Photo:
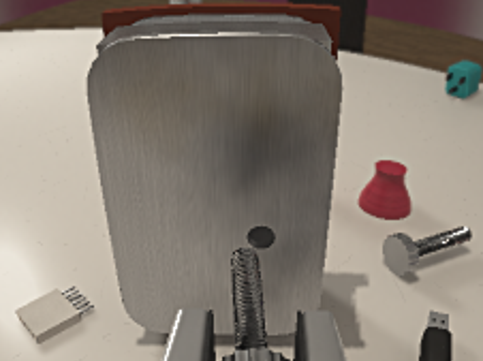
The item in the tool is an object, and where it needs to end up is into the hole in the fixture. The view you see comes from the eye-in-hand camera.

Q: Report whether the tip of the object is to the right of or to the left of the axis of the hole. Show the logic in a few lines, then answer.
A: Leading end at (244, 257), hole at (261, 237)
Gap along the axis ≈ 22.6 mm
Pushed straight in, it lands at (246, 216)
Its miss has a component of 15.0 px to the left
Scale that way ≈ 3.16 px/mm
Offset = 15.0 / 3.16 = 4.7 mm
So: Left
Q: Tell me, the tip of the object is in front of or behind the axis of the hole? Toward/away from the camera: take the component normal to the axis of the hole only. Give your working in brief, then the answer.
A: Leading end at (244, 257), hole at (261, 237)
Gap along the axis ≈ 22.6 mm
Pushed straight in, it lands at (246, 216)
Its miss has a component of 21.3 px toward the viewer
Scale that way ≈ 2.64 px/mm
Offset = 21.3 / 2.64 = 8.1 mm
So: In front
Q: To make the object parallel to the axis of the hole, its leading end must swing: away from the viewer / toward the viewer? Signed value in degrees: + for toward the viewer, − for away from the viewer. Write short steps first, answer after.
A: Leading end at (244, 257)
30 mm back along its center line: (250, 336)
If it were straight, that would be at (241, 331)
The difference has a component of 5.3 px away from the viewer
At about 3.02 px/mm, that's 5.3 / 3.02 = 1.8 mm
Its back end leans asin(1.8 / 30) = 3° that way, so its leading end points toward the viewer
So: -3
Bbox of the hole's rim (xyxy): [247, 225, 275, 249]
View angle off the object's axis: 39 degrees
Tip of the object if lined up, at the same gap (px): (261, 280)
